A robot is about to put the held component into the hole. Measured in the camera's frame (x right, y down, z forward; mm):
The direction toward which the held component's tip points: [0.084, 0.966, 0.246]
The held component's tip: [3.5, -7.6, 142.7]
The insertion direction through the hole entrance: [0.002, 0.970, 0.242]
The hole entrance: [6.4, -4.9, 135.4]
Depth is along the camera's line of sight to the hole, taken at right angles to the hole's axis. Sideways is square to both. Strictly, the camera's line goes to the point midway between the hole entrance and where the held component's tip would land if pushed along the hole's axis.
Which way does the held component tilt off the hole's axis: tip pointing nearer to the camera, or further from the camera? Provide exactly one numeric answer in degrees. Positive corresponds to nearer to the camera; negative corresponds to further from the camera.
0
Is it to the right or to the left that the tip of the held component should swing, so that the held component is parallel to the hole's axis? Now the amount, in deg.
5 deg left
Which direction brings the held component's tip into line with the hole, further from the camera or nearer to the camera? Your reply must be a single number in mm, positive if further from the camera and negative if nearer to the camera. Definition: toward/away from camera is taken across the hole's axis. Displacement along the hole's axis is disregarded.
-7.6
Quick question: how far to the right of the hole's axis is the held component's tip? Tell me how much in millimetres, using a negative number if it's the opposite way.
-3.2
